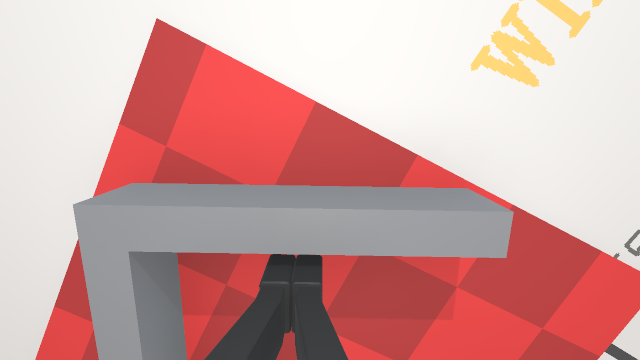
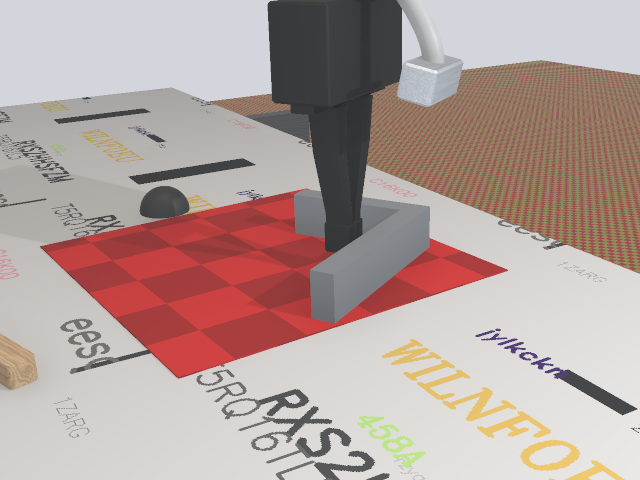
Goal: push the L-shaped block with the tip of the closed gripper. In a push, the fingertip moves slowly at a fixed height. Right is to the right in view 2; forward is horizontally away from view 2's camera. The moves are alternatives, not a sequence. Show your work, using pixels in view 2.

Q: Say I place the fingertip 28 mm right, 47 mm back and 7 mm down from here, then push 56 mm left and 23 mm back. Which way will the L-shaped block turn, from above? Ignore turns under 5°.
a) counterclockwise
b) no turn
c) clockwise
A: Center of mass: (365, 241)
Path: (386, 281) to (304, 297)
Looking along the push, its line passes 67 mm left of the center of mass.
Pushing on the left turns it clockwise.
Answer: c

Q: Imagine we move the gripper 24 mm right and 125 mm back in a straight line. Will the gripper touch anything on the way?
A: Path of the gripper's tip: (344, 248) to (390, 321)
Height above the table: 20 mm to 20 mm
After 12 mm, a finger hits the L-shaped block at (361, 254).
Answer: Yes

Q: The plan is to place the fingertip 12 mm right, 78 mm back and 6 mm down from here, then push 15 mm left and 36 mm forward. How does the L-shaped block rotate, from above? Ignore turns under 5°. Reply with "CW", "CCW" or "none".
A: Center of mass: (365, 241)
Path: (366, 298) to (341, 277)
Looking along the push, its line passes 42 mm left of the center of mass.
Pushing on the left turns it clockwise.
Answer: CW

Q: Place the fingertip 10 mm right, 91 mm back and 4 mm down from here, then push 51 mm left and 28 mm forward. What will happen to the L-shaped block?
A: Center of mass: (365, 241)
Path: (364, 304) to (285, 289)
Looking along the push, its line passes 101 mm left of the center of mass.
Pushing on the left turns it clockwise.
Answer: It slides, and turns clockwise by about 20° (seen from above).

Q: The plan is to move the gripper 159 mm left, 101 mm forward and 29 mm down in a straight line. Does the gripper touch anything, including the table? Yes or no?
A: Path of the gripper's tip: (344, 248) to (157, 243)
Height above the table: 20 mm to -9 mm
After 129 mm, a finger hits the table at (219, 247).
Answer: Yes

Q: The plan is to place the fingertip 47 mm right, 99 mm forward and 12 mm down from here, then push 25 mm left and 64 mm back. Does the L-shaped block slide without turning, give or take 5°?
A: Center of mass: (365, 241)
Path: (396, 218) to (371, 245)
The line of the push goes through the center of mass.
That leaves almost no lever to turn it.
Answer: Yes
